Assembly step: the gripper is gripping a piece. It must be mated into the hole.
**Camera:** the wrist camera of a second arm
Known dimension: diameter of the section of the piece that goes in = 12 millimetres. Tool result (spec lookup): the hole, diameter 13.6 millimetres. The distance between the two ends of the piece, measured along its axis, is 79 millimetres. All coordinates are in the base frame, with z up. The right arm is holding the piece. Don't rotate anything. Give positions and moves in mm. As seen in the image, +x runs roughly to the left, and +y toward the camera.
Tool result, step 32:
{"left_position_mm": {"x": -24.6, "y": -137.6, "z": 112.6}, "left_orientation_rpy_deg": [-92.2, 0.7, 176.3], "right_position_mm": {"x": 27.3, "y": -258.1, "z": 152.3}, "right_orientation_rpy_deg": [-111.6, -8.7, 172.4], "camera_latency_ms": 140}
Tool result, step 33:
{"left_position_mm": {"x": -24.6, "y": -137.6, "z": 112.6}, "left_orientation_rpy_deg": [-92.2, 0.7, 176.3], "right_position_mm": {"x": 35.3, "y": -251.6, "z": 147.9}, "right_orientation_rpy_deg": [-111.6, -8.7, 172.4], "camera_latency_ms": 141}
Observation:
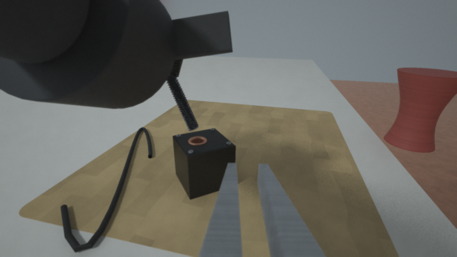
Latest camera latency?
141 ms
